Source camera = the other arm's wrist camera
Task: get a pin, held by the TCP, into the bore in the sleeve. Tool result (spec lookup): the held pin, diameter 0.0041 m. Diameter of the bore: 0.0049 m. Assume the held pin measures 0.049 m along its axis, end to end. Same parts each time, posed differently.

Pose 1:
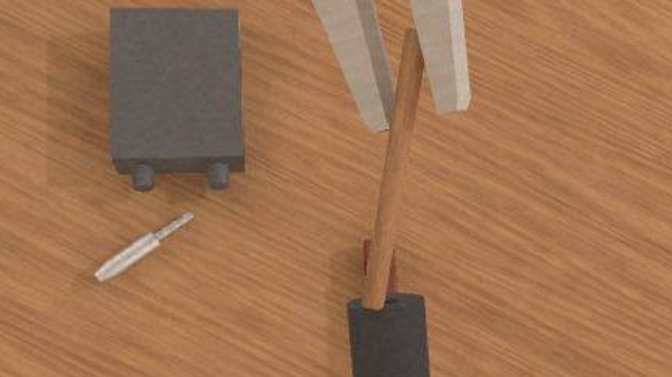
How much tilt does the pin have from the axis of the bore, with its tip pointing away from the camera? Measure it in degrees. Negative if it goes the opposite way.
4
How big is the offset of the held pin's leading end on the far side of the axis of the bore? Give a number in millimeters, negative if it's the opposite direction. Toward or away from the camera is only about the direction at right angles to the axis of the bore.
-7.1

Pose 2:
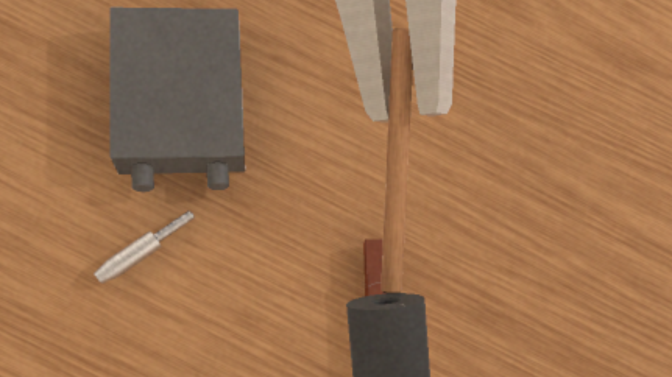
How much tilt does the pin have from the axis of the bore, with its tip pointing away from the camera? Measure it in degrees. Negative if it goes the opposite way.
3
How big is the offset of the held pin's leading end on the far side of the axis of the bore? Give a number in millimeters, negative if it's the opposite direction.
3.3

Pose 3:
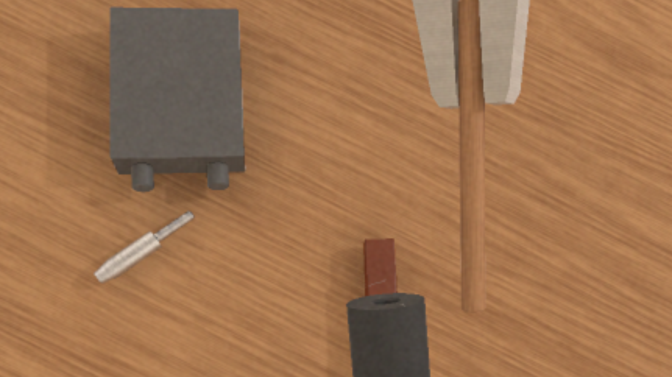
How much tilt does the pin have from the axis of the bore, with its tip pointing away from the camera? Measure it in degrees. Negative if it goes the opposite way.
-2
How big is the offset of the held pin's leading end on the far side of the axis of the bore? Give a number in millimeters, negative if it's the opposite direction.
-23.0
